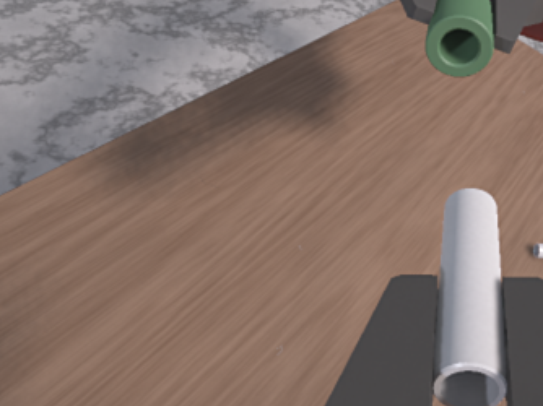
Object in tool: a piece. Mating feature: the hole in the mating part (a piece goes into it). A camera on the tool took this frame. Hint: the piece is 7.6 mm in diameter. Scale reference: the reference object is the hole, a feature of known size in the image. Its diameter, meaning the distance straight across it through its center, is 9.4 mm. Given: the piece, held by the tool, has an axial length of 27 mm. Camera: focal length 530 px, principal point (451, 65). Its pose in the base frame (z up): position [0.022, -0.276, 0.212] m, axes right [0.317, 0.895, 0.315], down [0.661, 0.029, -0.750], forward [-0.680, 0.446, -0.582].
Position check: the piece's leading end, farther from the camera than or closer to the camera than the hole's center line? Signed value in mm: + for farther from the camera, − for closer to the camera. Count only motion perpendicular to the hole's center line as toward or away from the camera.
-0.7
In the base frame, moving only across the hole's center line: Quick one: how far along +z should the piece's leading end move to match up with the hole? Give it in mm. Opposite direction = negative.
-1.6
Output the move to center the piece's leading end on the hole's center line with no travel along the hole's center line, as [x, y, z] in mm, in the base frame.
[-0.8, -2.4, -1.6]
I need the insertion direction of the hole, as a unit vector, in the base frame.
[-0.90, 0.41, -0.14]
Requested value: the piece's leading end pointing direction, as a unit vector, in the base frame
[-0.88, 0.42, -0.20]
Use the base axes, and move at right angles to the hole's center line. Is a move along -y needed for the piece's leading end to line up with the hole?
yes
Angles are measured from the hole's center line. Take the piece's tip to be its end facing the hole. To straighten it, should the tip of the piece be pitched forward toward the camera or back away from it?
The tip should be pitched forward toward the camera.
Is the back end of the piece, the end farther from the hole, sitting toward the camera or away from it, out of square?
Toward the camera
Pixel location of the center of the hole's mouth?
(459, 48)
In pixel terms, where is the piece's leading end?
(470, 209)
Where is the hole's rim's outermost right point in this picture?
(479, 48)
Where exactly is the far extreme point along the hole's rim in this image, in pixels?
(458, 65)
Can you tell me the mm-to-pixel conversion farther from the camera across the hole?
3.8
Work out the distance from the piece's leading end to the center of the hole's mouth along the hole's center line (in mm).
53.8
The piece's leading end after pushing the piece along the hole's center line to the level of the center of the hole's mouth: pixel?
(471, 45)
